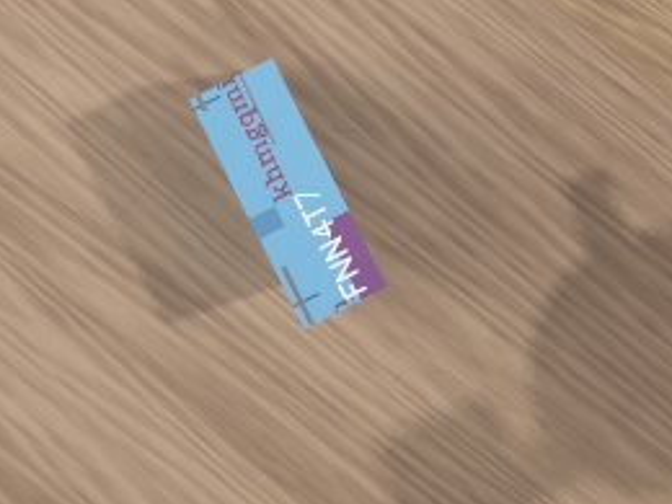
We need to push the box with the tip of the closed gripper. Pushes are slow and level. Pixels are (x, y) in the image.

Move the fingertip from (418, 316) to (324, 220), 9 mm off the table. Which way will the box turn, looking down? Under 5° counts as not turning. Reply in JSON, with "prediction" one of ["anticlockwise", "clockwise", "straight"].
{"prediction": "straight"}
